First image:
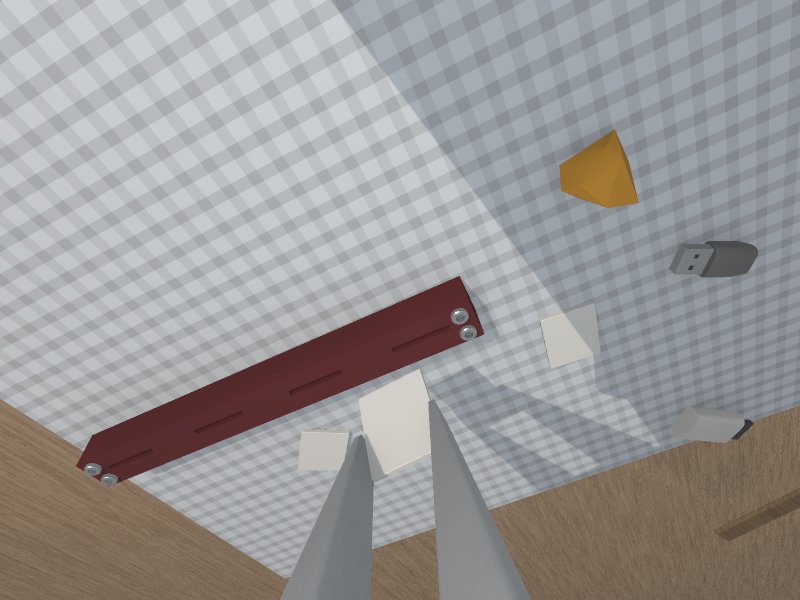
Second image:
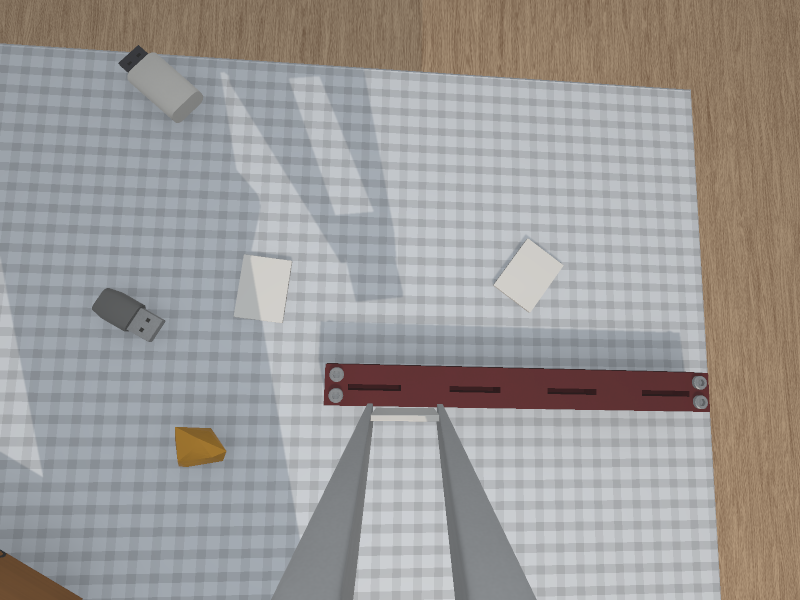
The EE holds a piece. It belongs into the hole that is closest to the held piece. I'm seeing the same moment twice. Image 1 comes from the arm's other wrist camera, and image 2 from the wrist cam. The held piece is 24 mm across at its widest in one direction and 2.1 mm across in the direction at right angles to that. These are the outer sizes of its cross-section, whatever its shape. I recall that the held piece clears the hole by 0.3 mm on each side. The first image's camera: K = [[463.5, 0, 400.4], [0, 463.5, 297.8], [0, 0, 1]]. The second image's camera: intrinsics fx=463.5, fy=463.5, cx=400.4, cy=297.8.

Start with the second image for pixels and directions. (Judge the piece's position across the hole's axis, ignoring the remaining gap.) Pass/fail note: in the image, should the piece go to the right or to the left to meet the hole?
To the left
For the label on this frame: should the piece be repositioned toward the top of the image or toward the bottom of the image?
Top
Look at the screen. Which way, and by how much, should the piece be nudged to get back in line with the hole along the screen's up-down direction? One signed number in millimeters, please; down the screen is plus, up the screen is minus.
-7.6 mm
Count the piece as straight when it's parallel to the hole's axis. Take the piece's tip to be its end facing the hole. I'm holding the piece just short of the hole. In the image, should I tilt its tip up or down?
Up
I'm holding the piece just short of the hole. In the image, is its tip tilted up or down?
Down
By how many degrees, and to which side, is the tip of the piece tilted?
5° to the right
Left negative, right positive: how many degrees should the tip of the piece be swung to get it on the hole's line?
-5°
